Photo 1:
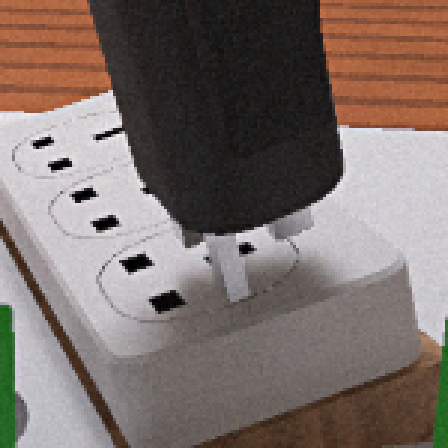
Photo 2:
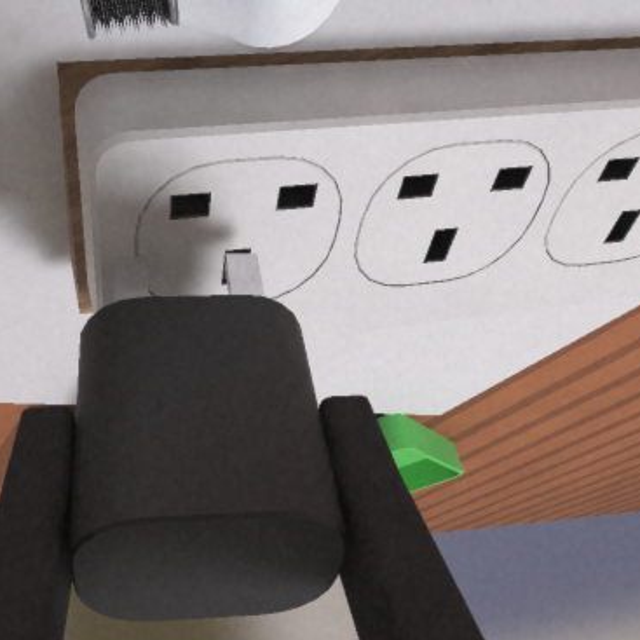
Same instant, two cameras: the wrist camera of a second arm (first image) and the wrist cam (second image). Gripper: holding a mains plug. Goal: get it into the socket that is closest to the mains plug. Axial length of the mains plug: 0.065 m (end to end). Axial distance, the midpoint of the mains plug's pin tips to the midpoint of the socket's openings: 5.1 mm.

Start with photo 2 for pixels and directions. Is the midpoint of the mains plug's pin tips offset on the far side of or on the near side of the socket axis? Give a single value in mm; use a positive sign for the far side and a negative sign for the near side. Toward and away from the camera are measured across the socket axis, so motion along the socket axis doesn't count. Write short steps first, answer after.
Photo 2: tip at (186, 297), socket at (239, 239)
Photo 1: tip at (256, 246), socket at (195, 265)
Let g be the gap along the axis, d the offset away from photo 2's camera, and s the offset to the right in photo 2
s ≈ -14.5 mm
In photo 2 it looks 6.8 mm out along the axis: 0.68 g + 0.73 d + 0.05 s = 6.8
In photo 1 it looks 12.2 mm across the axis (right is positive): 0.86 d - 0.51 s = 12.2
Solving: g = 5.1 mm, d = 5.6 mm
Answer: +5.6
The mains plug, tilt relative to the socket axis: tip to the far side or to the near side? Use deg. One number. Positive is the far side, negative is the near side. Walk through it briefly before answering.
Tip at (186, 297)
50 mm back along its center line: (202, 492)
If it were straight, that would be at (247, 496)
The difference has a component of 14.3 px to the near side
At about 2.92 px/mm, that's 14.3 / 2.92 = 4.9 mm
Its tail end leans asin(4.9 / 50) = 6° that way, so its tip points to the far side
Answer: +6
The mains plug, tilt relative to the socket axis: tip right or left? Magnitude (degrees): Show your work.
Tip at (186, 297)
50 mm back along its center line: (202, 492)
If it were straight, that would be at (247, 496)
The difference has a component of 39.3 px left
At about 5.8 px/mm, that's 39.3 / 5.8 = 6.8 mm
Its tail end leans asin(6.8 / 50) = 8° that way, so its tip points right
Answer: Right, 8 degrees
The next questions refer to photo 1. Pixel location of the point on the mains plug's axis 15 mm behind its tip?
(240, 181)
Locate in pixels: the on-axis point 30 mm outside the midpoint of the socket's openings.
(160, 127)
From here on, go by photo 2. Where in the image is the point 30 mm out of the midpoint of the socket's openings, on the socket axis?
(280, 344)
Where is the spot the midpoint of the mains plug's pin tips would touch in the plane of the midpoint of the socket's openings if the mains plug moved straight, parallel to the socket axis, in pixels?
(181, 281)
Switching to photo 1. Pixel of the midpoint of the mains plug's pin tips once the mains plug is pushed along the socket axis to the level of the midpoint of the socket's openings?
(261, 269)
